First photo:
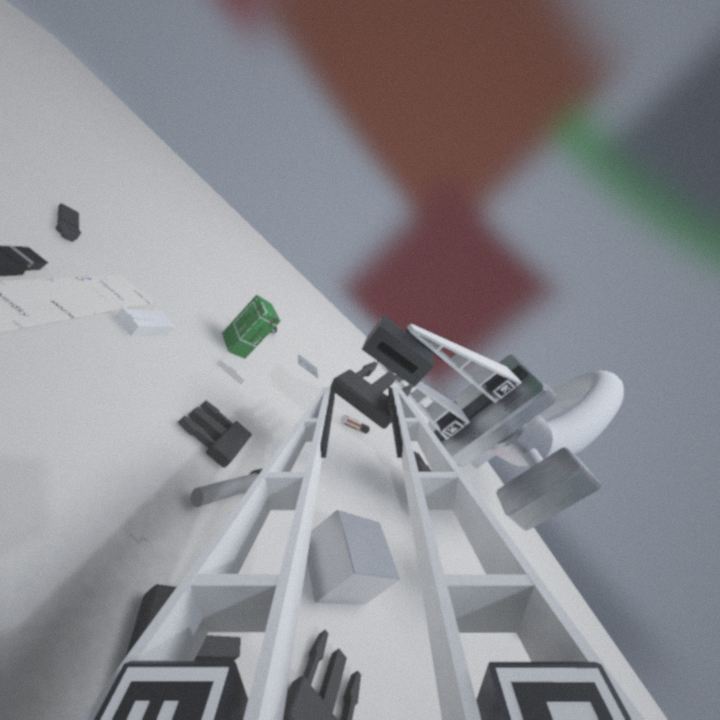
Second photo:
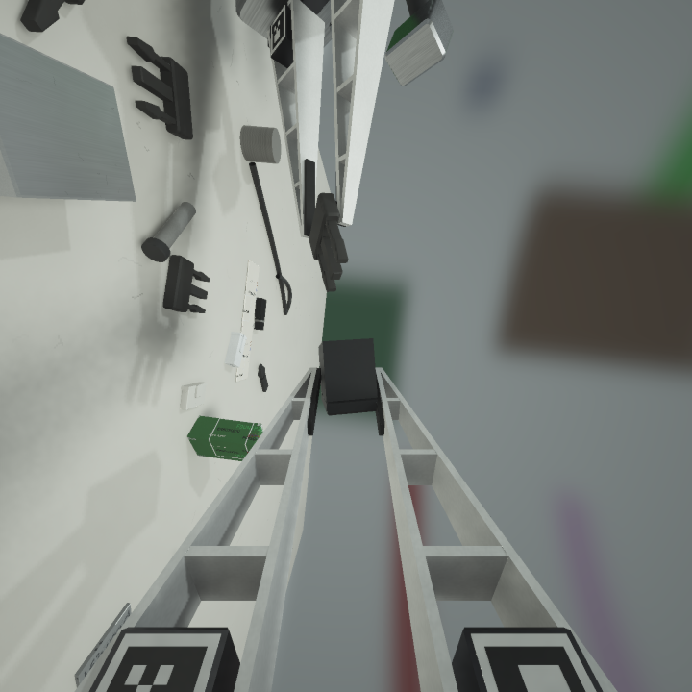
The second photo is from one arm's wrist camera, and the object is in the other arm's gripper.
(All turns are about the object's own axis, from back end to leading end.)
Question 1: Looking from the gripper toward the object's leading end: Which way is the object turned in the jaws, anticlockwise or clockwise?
clockwise
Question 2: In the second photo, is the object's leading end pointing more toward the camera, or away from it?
toward
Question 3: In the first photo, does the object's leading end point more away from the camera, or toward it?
away
